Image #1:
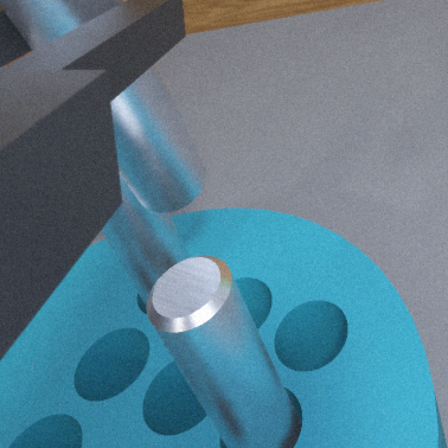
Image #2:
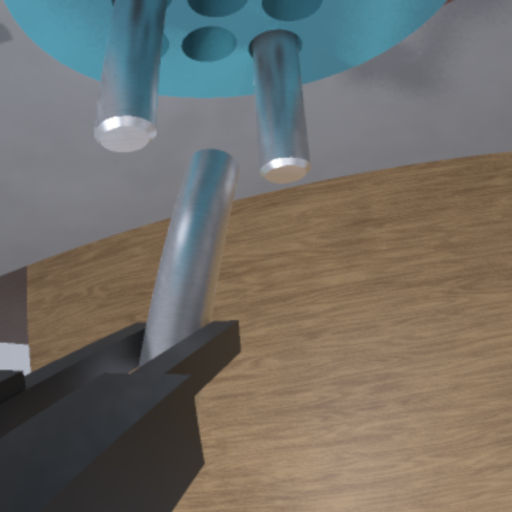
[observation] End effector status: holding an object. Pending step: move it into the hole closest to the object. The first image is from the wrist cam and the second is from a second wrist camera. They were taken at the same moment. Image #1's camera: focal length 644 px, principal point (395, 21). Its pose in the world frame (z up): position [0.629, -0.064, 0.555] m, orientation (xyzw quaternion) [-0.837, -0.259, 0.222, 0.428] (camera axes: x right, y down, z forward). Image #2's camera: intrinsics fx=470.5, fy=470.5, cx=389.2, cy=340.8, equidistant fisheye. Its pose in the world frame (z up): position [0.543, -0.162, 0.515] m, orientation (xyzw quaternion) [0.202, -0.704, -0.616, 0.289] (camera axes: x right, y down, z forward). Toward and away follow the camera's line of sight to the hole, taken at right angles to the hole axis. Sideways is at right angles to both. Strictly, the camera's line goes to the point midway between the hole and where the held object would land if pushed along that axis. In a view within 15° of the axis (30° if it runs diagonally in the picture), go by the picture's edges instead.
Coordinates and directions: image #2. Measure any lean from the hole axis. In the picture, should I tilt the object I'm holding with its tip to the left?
Yes
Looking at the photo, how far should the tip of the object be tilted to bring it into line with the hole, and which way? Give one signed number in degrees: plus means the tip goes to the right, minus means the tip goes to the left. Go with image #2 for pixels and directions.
-13°
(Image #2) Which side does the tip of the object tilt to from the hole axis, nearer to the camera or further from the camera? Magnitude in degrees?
14 degrees further
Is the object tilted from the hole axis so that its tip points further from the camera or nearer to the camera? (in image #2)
further
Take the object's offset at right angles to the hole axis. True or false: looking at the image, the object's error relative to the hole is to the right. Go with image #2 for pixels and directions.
True
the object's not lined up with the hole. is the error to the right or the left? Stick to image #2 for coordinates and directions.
to the right
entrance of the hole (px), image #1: (237, 308)
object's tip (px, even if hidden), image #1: (172, 182)
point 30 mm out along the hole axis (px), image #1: (209, 249)
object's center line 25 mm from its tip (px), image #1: (146, 138)
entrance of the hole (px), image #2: (209, 44)
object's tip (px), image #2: (215, 163)
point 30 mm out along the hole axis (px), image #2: (208, 100)
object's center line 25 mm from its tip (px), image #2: (200, 218)
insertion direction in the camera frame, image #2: [-0.16, -0.98, 0.07]
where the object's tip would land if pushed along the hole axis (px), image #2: (214, 45)
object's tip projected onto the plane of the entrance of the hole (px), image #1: (232, 306)
